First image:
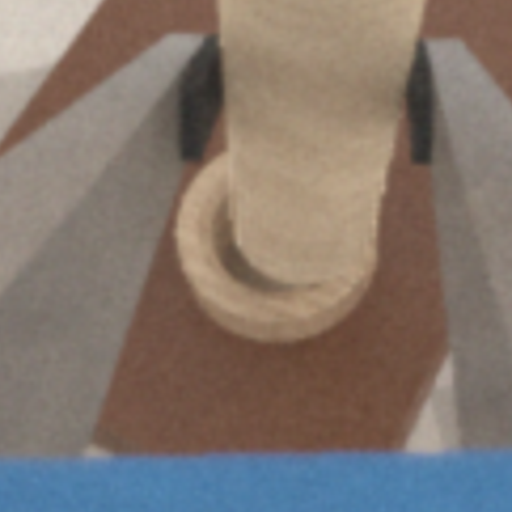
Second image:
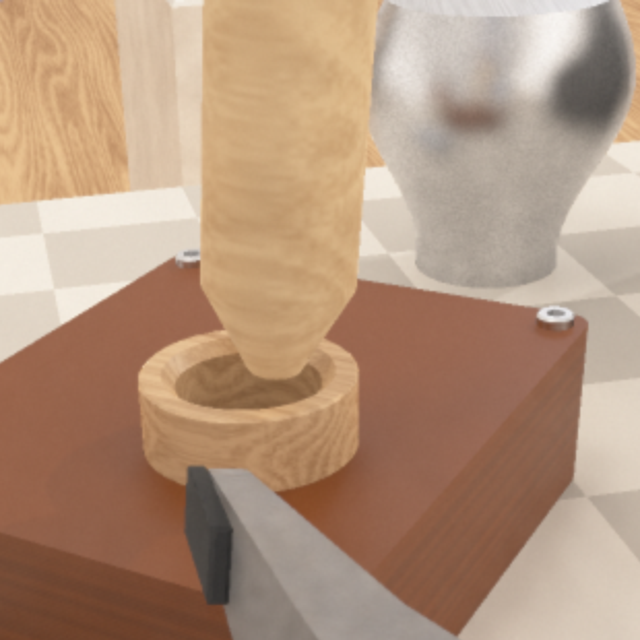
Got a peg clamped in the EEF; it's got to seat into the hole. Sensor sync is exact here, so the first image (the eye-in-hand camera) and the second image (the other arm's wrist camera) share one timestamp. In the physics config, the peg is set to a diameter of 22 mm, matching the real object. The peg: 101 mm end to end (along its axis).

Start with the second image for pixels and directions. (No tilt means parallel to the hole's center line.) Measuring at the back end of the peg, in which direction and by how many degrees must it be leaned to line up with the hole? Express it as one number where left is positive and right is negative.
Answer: +4°
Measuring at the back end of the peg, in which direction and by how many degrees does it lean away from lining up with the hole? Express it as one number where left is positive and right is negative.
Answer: -4°
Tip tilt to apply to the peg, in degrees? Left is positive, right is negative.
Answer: -4°
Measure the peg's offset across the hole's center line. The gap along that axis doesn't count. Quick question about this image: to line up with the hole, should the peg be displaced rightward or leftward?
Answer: It should be displaced leftward.
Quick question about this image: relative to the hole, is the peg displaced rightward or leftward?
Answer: It's displaced rightward.
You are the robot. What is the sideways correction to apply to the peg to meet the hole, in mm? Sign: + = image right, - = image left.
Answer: -4 mm
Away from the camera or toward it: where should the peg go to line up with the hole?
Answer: Away from it
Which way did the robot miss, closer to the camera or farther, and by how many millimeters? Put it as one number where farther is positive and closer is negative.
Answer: -5 mm
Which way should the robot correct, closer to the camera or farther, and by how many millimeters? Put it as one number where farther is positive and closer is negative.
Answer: +5 mm
